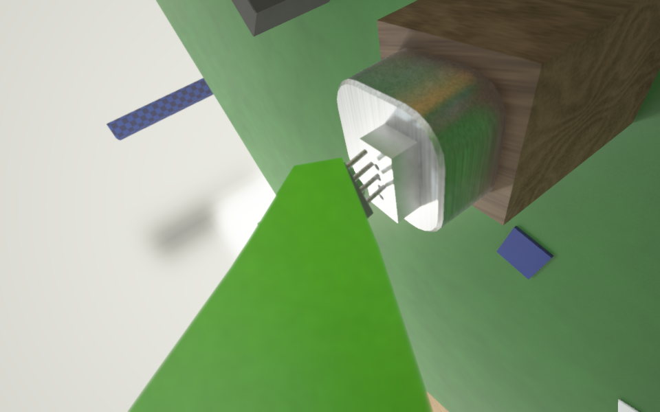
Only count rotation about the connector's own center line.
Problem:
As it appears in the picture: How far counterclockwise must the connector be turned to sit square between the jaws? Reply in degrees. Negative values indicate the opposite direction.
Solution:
-22
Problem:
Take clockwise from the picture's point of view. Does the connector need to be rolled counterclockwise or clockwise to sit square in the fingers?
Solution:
clockwise
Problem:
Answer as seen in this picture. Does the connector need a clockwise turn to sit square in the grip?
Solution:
yes
